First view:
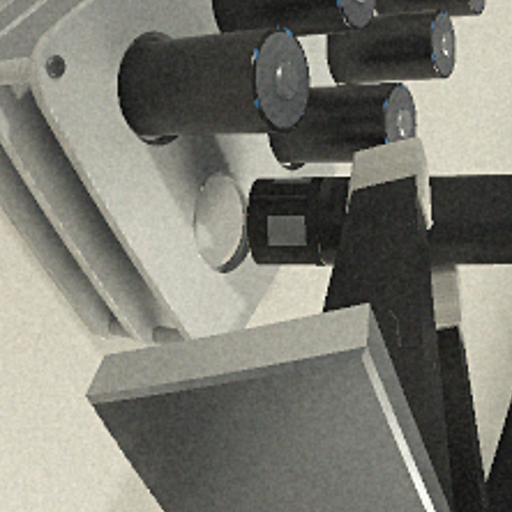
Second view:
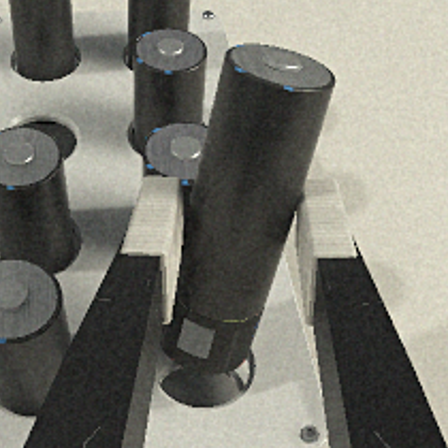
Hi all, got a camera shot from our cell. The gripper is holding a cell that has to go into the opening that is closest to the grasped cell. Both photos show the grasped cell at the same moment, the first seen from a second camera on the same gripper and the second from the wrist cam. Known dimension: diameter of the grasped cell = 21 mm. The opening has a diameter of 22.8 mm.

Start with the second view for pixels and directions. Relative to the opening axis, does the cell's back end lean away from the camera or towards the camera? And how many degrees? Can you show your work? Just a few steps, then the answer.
Tip at (203, 342)
50 mm back along its center line: (255, 158)
If it were straight, that would be at (216, 205)
The difference has a component of 60.2 px away from the camera
At about 3.99 px/mm, that's 60.2 / 3.99 = 15.1 mm
Its back end leans asin(15.1 / 50) = 18° that way, so its tip points towards the camera
Final answer: 18° away

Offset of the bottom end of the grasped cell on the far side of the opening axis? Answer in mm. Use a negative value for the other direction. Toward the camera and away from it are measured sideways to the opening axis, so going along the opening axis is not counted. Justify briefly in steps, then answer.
The second view: tip at (203, 342), opening at (201, 363)
The first view: tip at (258, 221), opening at (225, 221)
Let g be the gap along the axis, d the offset away from the second view's camera, and s the offset to the right in the second view
s ≈ -0.1 mm
In the second view it looks 4.9 mm out along the axis: 0.46 g + 0.89 d = 4.9
In the first view it looks 7.7 mm out along the axis: 0.79 g + 0.51 d + 0.32 s = 7.7
Solving: g = 9.4 mm, d = 0.7 mm
Final answer: 0.7

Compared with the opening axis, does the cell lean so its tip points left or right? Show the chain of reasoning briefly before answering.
Tip at (203, 342)
50 mm back along its center line: (255, 158)
If it were straight, that would be at (216, 205)
The difference has a component of 36.9 px right
At about 5.45 px/mm, that's 36.9 / 5.45 = 6.8 mm
Its back end leans asin(6.8 / 50) = 8° that way, so its tip points left
Final answer: left

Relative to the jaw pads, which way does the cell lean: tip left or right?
left

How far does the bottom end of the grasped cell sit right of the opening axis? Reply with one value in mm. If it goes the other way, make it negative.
-0.1
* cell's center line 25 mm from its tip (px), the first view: (361, 221)
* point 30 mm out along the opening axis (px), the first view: (331, 226)
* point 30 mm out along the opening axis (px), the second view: (207, 297)
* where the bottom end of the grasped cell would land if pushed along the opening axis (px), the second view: (201, 360)
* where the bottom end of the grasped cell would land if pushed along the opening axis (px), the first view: (227, 220)
